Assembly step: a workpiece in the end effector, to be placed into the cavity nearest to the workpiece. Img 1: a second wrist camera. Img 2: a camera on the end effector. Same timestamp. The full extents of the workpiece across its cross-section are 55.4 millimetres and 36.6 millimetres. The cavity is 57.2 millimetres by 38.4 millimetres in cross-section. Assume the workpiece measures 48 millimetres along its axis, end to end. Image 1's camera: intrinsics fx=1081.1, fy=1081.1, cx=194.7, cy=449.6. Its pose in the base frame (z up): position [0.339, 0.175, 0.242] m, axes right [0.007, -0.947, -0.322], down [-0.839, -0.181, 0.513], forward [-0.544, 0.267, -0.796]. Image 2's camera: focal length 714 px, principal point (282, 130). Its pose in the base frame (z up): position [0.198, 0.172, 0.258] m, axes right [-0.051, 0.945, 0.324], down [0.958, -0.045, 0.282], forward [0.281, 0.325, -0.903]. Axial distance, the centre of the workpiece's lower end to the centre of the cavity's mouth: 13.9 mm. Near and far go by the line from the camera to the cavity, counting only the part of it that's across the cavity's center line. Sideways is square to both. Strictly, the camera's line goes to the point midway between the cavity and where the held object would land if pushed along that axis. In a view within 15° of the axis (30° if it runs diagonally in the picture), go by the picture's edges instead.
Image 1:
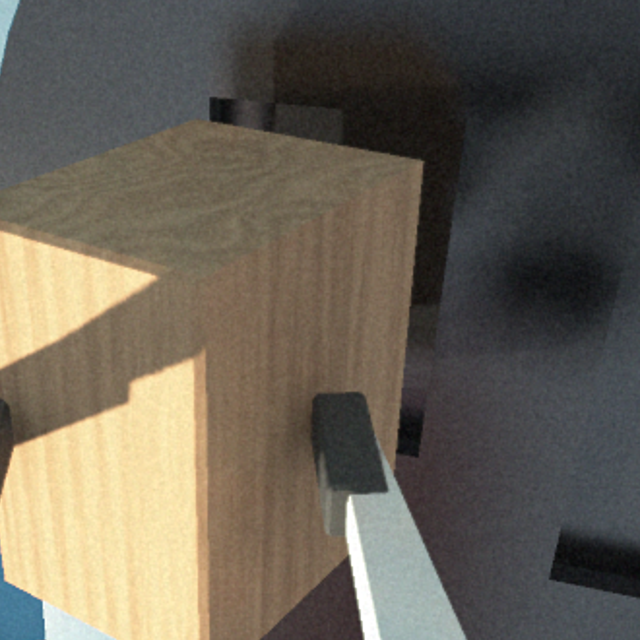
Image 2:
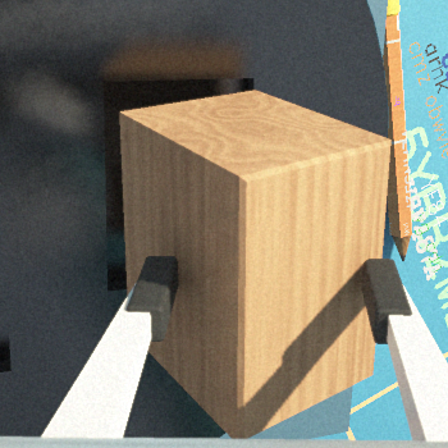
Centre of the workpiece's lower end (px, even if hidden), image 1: (299, 320)
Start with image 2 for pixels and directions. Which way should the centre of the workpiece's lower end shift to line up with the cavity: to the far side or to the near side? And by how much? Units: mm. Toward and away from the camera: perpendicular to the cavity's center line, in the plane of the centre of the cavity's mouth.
0.5 mm to the near side
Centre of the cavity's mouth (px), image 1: (320, 288)
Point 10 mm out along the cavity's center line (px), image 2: (188, 199)
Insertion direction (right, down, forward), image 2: [-0.32, -0.28, 0.90]
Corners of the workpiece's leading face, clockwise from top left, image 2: (121, 114), (250, 93), (247, 283), (130, 325)
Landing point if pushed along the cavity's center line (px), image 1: (320, 284)
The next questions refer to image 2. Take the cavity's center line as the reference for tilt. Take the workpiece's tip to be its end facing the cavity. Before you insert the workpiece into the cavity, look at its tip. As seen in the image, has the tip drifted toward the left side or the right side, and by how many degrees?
The left side, 16 degrees
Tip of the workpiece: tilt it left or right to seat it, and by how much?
Right by 16°
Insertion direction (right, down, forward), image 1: [0.32, -0.51, 0.80]
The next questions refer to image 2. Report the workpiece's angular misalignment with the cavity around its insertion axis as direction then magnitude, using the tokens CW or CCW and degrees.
CCW 2
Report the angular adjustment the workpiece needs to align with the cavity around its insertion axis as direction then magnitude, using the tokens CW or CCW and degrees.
CW 2
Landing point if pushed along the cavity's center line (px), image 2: (180, 187)
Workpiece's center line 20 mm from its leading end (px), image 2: (236, 237)
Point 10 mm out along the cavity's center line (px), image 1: (305, 313)
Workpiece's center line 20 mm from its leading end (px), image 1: (220, 370)
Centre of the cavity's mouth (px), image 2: (180, 185)
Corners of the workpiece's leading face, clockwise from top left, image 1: (205, 124), (419, 165), (387, 505), (208, 438)
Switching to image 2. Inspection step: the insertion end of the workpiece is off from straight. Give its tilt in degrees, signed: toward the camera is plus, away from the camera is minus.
9°
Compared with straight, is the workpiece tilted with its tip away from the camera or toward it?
It's tilted with its tip toward the camera.
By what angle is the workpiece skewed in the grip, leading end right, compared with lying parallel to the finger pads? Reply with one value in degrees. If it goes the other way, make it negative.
-37
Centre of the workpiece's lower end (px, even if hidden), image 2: (191, 207)
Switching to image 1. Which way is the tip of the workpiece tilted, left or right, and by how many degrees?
Right, 17 degrees
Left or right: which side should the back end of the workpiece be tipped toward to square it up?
Right
